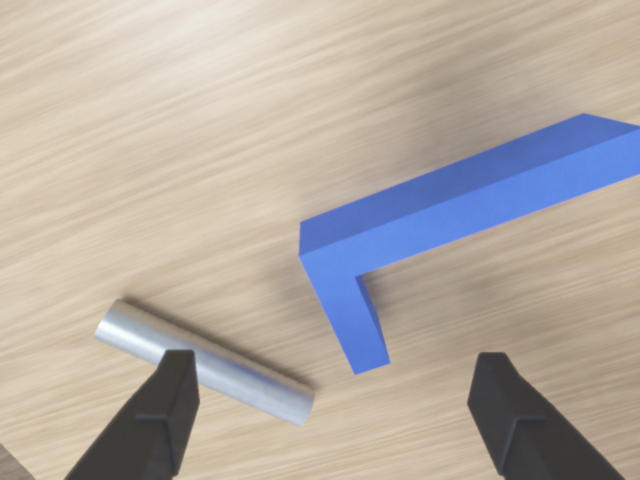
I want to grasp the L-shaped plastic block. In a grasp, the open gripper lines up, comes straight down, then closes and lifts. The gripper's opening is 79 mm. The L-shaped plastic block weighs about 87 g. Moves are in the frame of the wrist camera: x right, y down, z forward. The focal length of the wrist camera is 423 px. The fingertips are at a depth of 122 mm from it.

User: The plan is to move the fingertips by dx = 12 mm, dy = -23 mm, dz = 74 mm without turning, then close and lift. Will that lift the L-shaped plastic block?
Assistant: Yes

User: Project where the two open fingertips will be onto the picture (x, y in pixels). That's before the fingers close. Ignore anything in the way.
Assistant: (270, 275) and (440, 277)

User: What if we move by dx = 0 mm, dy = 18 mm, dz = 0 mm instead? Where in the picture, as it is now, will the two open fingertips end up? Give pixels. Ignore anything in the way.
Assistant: (197, 442) and (471, 442)

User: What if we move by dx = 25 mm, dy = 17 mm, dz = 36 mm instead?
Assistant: (294, 391) and (504, 392)

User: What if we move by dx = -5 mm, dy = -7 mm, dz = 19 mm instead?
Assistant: (198, 338) and (436, 340)

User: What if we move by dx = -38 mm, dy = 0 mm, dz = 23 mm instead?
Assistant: (105, 354) and (336, 356)

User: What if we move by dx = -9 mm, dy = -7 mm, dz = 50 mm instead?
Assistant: (211, 320) and (406, 322)

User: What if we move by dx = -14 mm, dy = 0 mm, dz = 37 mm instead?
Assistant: (188, 344) and (398, 346)

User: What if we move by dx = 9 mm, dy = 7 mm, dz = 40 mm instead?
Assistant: (252, 360) and (458, 362)

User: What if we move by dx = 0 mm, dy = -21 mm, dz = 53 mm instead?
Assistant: (235, 283) and (426, 286)
